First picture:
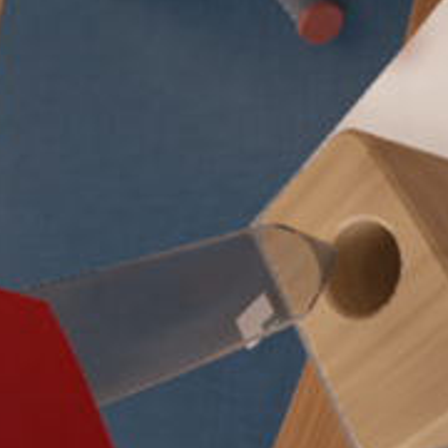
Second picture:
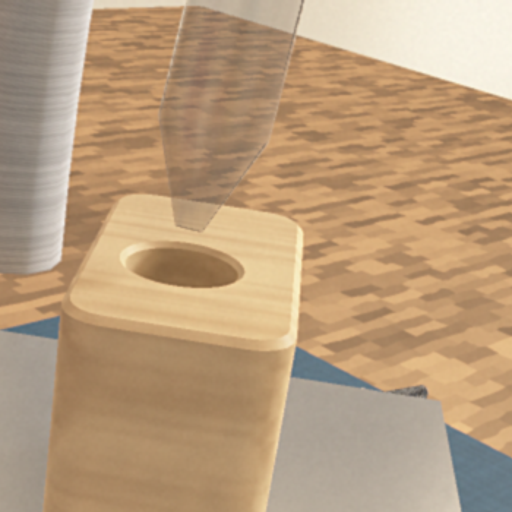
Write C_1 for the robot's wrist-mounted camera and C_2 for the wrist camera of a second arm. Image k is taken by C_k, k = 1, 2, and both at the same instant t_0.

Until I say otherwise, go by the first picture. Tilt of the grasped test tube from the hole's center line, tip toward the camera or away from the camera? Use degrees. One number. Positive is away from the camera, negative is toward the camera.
8
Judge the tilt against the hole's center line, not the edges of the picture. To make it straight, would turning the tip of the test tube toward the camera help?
Yes
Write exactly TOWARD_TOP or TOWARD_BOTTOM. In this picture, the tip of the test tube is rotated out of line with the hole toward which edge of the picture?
TOWARD_TOP
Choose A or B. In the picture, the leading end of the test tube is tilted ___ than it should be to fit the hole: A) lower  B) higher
B
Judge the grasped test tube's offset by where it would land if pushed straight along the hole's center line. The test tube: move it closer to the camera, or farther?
Closer
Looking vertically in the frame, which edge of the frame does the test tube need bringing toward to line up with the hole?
The bottom edge
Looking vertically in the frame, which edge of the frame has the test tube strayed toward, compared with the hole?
The top edge
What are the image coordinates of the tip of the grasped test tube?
(328, 254)
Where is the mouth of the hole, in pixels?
(359, 267)
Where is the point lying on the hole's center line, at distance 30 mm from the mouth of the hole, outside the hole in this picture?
(283, 258)
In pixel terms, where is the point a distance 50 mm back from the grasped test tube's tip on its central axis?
(197, 302)
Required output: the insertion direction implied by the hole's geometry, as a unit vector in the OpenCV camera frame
[0.84, 0.20, 0.50]
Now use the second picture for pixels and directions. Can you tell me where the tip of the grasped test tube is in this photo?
(188, 228)
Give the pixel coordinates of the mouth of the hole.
(182, 263)
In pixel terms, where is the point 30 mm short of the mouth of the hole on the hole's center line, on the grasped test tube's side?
(199, 134)
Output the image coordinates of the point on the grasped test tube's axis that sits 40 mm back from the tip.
(233, 47)
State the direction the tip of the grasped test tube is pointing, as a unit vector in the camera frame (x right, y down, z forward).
[-0.24, 0.96, 0.14]
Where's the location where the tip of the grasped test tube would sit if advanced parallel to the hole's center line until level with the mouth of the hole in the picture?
(183, 269)
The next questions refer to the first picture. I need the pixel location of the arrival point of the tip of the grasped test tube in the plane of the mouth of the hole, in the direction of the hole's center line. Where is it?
(351, 257)
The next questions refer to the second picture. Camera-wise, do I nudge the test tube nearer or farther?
farther
